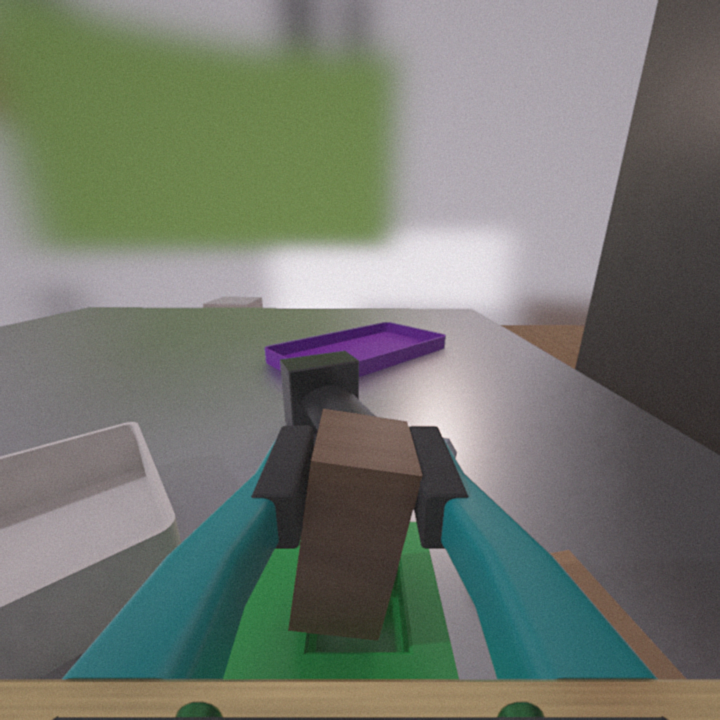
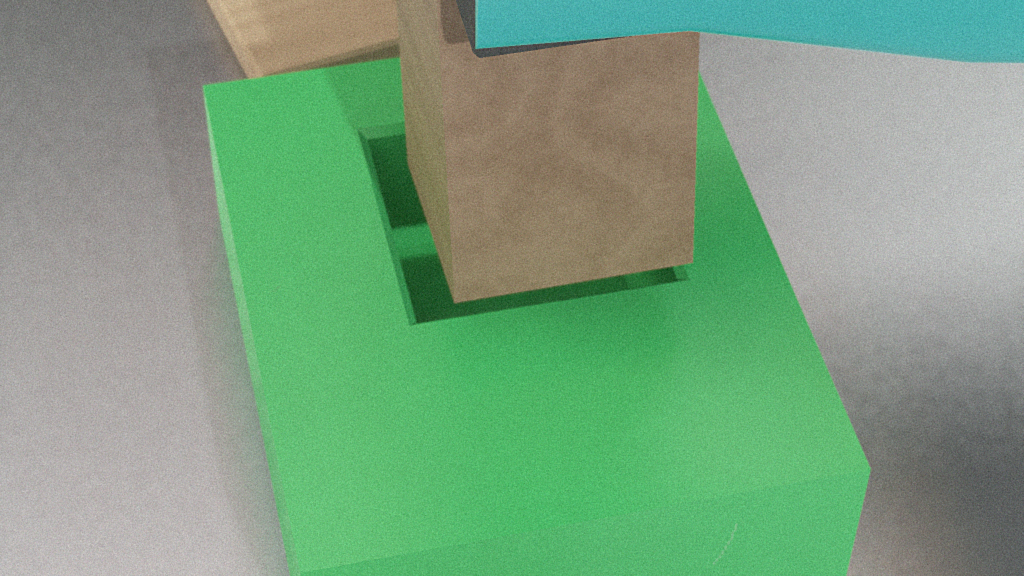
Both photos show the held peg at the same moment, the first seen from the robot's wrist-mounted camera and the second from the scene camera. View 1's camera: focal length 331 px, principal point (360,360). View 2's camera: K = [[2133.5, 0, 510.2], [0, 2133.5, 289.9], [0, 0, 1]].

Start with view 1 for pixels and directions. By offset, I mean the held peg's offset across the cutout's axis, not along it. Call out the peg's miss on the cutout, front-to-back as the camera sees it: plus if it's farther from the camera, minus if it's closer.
-1 mm
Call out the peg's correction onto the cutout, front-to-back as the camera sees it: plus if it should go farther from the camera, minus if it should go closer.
+1 mm
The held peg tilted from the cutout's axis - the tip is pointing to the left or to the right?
Left
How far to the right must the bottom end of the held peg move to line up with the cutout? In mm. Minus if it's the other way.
7
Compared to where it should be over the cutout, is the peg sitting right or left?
left
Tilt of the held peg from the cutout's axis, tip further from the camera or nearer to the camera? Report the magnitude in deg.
0.0 deg
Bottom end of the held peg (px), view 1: (336,591)
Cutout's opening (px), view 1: (358,598)
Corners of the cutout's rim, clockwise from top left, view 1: (319,558), (398,558), (410,650), (307,650)
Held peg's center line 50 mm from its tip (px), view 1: (361,462)
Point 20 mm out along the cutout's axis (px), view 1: (358,553)
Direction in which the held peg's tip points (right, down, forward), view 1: [-0.16, 0.94, 0.31]
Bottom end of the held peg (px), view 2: (545,211)
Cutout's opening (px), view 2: (518,201)
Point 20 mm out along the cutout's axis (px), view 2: (521,72)
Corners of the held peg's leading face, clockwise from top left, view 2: (407,163), (627,128), (692,262), (454,302)
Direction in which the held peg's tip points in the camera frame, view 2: [0.03, 0.78, 0.63]
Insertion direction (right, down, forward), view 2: [-0.01, 0.67, 0.74]
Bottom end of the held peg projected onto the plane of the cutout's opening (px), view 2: (544,244)
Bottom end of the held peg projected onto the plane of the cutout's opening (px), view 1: (336,602)
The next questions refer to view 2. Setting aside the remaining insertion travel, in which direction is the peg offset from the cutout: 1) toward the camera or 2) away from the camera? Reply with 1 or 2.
1
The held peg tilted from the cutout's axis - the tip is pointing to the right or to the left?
Right
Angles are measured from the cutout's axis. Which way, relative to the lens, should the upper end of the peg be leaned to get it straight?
Toward the lens
